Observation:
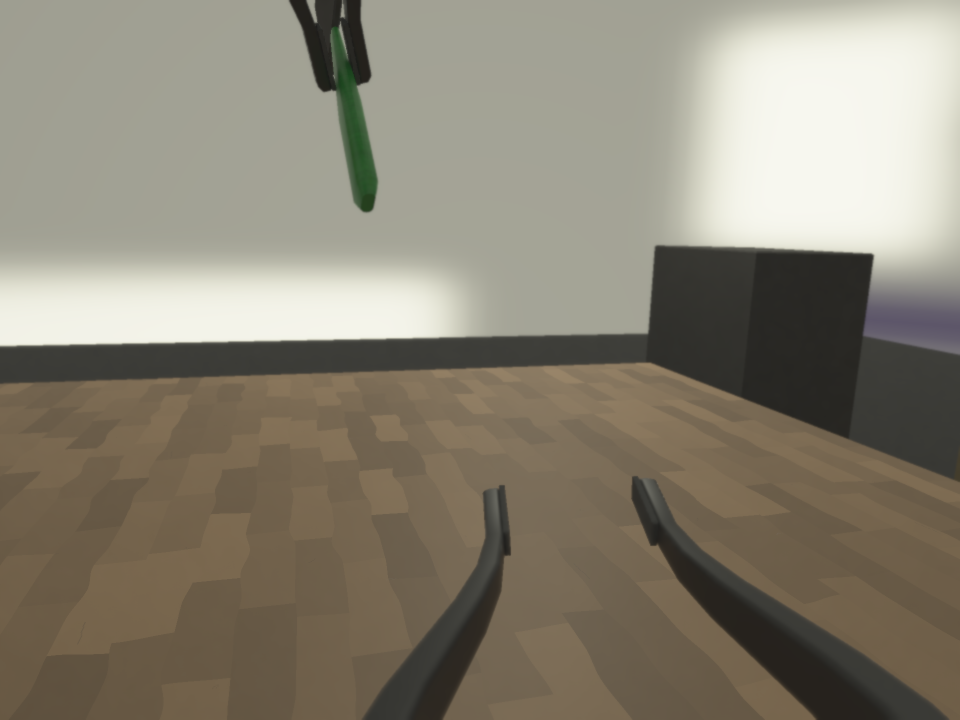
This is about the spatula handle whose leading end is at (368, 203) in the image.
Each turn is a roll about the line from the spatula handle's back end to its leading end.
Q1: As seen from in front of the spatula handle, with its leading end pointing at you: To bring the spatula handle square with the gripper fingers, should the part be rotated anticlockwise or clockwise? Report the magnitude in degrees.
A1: anticlockwise, 16°
